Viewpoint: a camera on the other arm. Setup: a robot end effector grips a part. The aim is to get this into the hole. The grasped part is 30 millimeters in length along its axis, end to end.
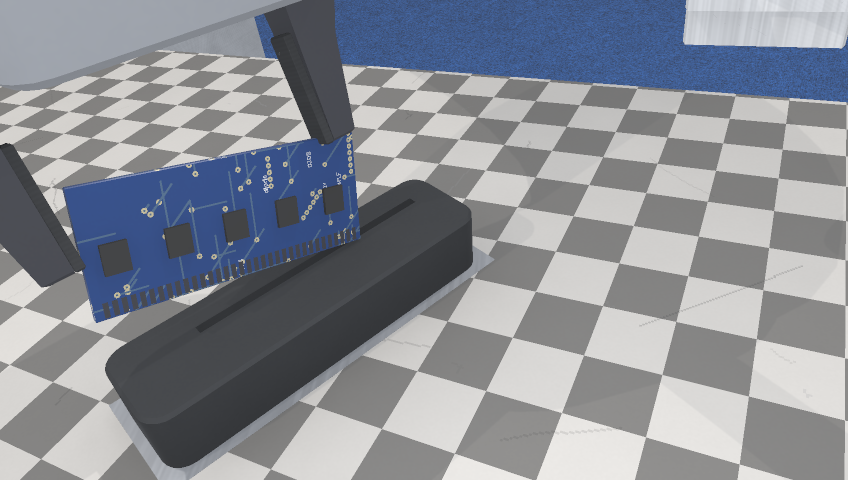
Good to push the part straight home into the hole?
No. Swing the part's rear end 8 deg to the left and 19 deg nearer to the camera, pivoting on its leading end. Move the part 18.6 mm to the right and 9.0 mm further from the camera. Then guide it straight in.
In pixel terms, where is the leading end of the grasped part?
(244, 274)
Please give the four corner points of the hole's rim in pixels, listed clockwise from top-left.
(196, 326), (408, 198), (414, 202), (201, 332)
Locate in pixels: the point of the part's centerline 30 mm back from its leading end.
(226, 156)
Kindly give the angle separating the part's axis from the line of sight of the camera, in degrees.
68 deg
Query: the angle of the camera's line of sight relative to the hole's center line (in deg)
49 deg
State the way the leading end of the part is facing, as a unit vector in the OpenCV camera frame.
[0.04, 0.94, 0.35]
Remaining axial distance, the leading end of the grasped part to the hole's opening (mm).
9.1 mm
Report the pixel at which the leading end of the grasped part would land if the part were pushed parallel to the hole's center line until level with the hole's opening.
(252, 300)
